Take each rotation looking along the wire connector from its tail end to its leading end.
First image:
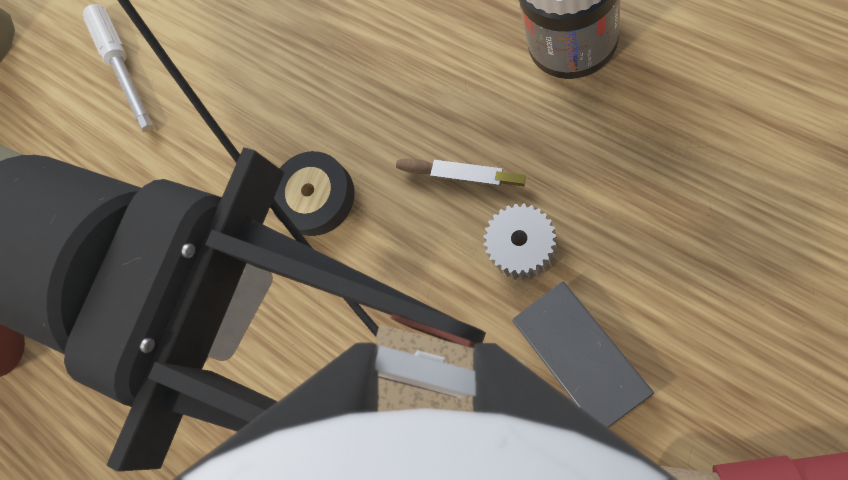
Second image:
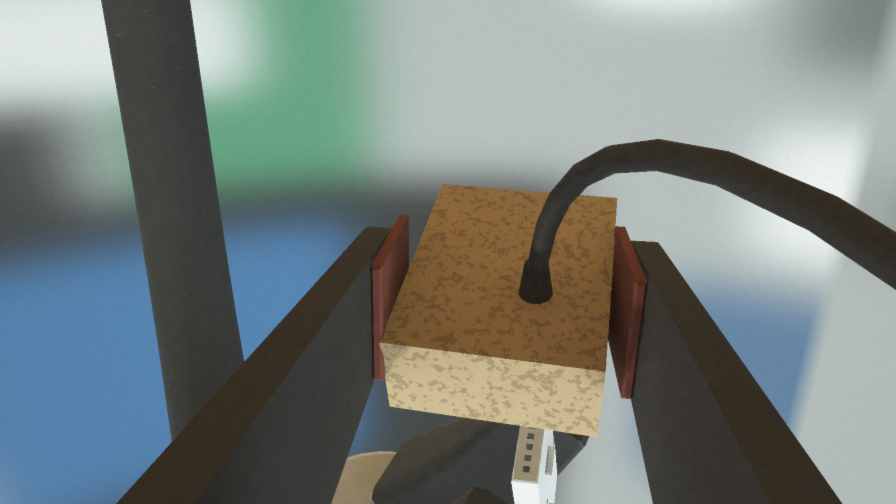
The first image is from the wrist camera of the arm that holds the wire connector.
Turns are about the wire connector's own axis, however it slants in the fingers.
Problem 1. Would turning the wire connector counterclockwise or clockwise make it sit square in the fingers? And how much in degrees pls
Counterclockwise, 14°

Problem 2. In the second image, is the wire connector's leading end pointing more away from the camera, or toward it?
Toward
